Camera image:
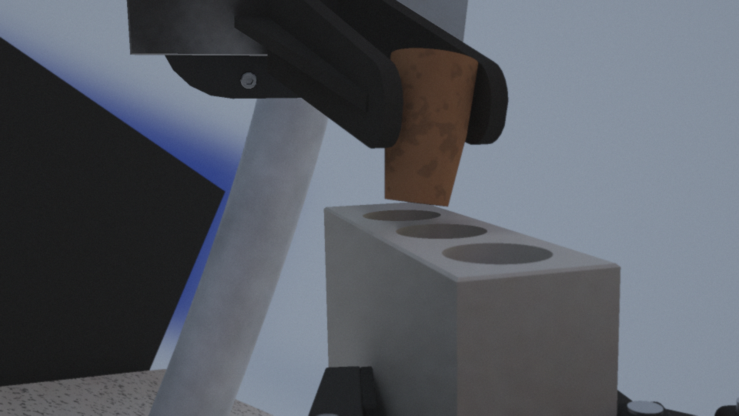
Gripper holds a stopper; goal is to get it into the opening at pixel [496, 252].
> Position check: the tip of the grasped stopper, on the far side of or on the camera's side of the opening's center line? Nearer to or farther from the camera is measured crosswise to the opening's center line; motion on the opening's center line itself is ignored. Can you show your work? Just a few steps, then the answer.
Tip at x=416, y=202, opening at x=496, y=252
Gap along the axis ≈ 4.3 mm
Pushed straight in, it lands at x=416, y=226
Its miss has a component of 25.9 px away from the camera
Scale that way ≈ 1.08 px/mm
Offset = 25.9 / 1.08 = 24.0 mm
Answer: far side
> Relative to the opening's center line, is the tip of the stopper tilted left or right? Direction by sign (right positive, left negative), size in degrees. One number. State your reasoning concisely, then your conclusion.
Tip at x=416, y=202
20 mm back along its center line: x=430, y=91
If it were straight, that would be at x=414, y=89
The difference has a component of 14.7 px right
At about 5.67 px/mm, that's 14.7 / 5.67 = 2.6 mm
Its rear end leans asin(2.6 / 20) = 7° that way, so its tip points left
Answer: -7
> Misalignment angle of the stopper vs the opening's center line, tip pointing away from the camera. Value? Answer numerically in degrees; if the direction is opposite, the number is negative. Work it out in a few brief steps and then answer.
If it were straight, the stopper would be seen about 83° from end-on
It's seen about 91° from end-on
Its rear end leans 91 - 83 = 8° away from the camera, so its tip points towards the camera
Answer: -8
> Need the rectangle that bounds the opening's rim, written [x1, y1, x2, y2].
[441, 243, 552, 264]
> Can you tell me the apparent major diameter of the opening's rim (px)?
111
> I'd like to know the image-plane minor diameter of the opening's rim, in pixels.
21
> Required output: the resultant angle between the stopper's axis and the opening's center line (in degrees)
11
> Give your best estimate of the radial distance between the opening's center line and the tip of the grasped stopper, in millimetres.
27.1
